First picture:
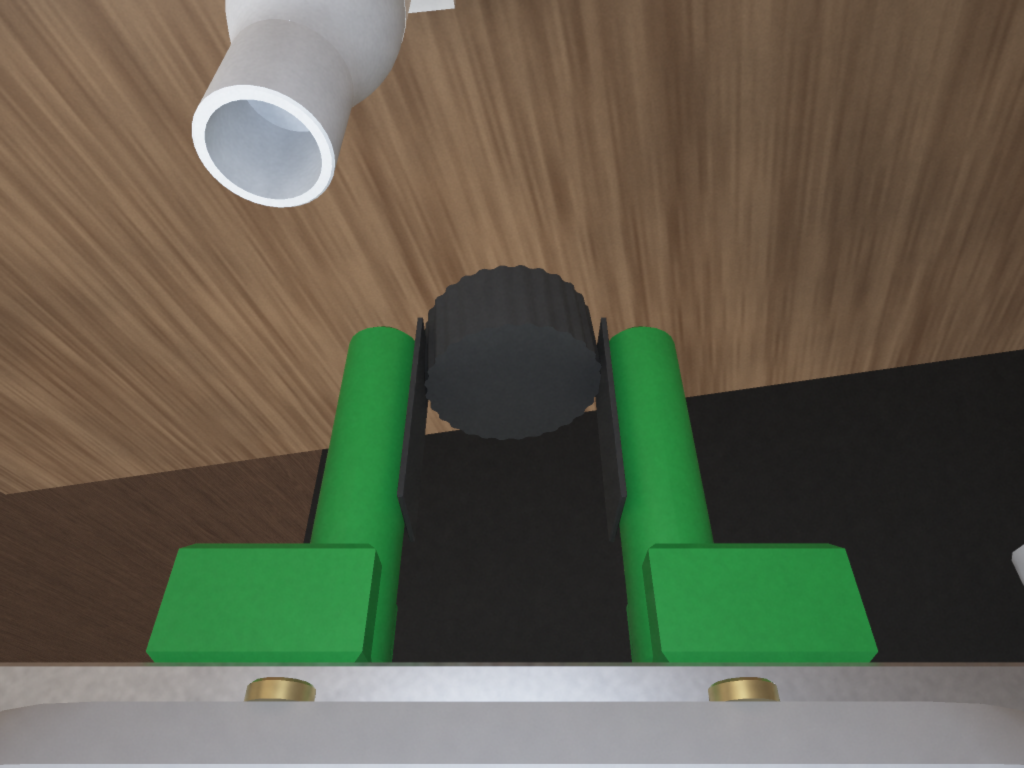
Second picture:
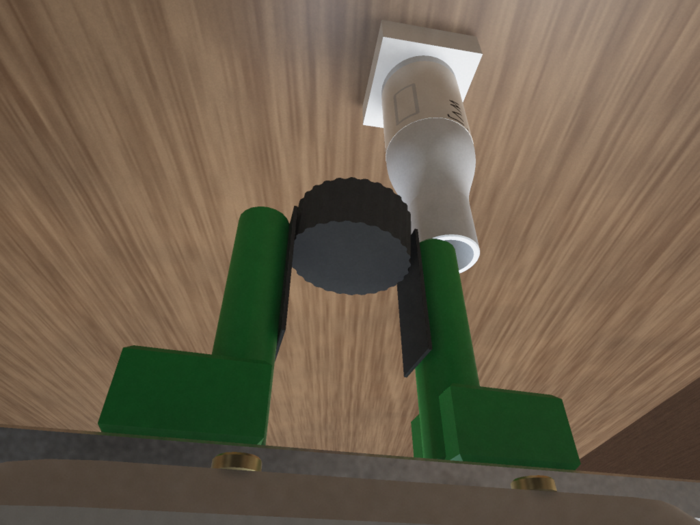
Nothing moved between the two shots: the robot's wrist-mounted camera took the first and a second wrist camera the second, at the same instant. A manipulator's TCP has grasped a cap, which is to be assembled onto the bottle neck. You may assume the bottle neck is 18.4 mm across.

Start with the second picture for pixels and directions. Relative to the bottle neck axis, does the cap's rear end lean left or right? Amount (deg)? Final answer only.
Left, 5 degrees
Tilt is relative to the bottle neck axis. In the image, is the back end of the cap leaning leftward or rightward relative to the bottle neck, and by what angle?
Leftward, 5°
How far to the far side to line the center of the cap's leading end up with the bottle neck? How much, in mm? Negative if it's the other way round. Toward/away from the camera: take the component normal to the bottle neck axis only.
32
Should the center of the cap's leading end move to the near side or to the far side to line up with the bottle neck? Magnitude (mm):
Far side, 32 mm
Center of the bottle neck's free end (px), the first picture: [264, 152]
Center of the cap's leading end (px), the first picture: [508, 329]
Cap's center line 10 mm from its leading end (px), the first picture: [513, 381]
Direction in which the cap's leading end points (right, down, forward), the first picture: [-0.07, -0.76, 0.65]
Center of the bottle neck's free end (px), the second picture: [446, 257]
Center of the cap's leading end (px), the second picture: [353, 219]
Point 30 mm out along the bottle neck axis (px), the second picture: [462, 356]
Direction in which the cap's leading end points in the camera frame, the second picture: [0.08, -0.80, 0.60]
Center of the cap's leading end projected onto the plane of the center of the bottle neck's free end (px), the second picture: [353, 178]
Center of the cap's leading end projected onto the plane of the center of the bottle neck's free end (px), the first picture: [508, 269]
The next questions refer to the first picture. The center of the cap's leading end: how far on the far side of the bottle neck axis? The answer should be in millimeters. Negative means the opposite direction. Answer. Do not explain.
12
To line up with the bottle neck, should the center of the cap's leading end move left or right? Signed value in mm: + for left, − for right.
37
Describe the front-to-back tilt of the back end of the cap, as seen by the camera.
Leaning toward the camera
